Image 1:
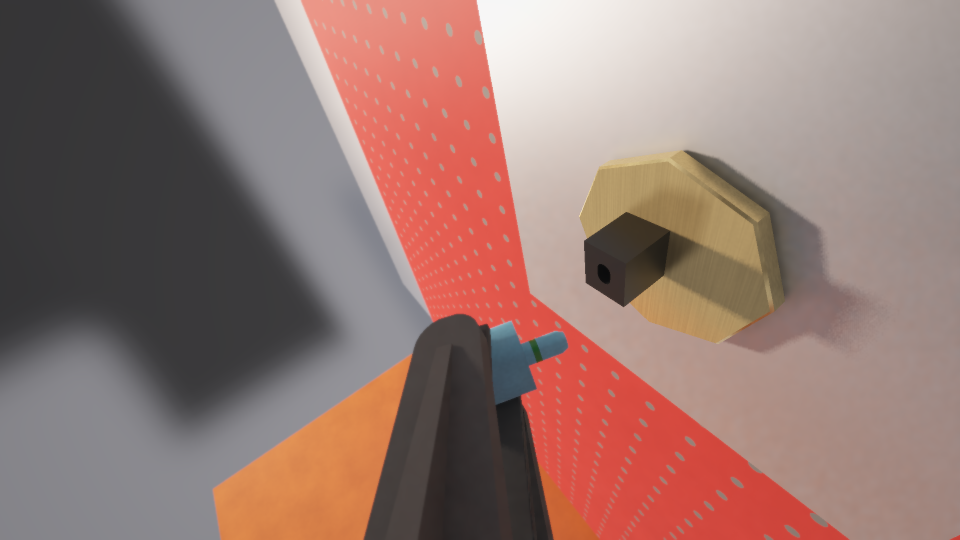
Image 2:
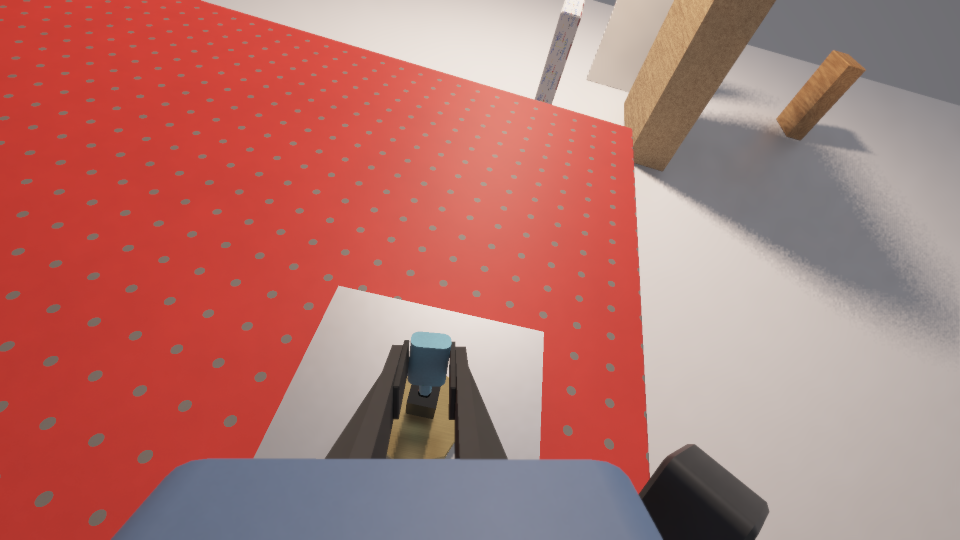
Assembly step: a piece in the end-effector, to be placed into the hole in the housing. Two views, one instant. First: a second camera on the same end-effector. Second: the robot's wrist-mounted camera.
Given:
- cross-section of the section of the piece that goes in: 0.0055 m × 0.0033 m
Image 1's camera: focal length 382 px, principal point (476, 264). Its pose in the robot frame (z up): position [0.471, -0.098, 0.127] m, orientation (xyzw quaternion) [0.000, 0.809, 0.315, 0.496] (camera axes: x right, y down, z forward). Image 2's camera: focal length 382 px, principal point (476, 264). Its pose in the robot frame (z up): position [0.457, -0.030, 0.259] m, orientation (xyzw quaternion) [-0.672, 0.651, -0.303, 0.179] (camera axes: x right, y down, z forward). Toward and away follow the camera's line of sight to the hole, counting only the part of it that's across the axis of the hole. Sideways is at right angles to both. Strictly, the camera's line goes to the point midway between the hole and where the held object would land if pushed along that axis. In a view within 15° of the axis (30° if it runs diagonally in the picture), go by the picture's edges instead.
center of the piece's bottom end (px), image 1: (565, 339)
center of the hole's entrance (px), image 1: (603, 274)
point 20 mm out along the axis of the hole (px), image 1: (541, 320)
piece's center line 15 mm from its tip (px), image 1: (498, 364)
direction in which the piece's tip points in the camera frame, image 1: [0.94, -0.35, -0.01]
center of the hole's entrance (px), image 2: (424, 393)
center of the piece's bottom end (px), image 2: (424, 393)
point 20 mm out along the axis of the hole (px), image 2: (427, 376)
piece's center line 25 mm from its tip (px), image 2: (430, 348)
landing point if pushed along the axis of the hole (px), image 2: (421, 409)
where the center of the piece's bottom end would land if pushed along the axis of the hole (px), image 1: (631, 288)
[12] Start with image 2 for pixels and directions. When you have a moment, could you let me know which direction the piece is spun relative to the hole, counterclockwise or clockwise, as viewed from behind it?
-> Counterclockwise
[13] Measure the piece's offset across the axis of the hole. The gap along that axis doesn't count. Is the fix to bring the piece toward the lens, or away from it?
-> Away from the lens, 7.8 mm.
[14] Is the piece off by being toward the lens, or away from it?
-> Toward the lens, 7.8 mm.
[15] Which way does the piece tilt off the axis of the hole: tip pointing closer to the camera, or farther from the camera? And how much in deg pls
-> closer, 22°
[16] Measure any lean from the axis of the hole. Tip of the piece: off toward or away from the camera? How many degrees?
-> Toward, 22°
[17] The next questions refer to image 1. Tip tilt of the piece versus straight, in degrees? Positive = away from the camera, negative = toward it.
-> -15°
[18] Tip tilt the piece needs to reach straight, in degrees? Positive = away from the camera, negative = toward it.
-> +15°
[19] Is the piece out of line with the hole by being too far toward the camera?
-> Yes
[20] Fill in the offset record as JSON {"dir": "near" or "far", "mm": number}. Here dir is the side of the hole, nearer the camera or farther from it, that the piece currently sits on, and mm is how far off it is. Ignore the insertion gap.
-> {"dir": "near", "mm": 4.6}
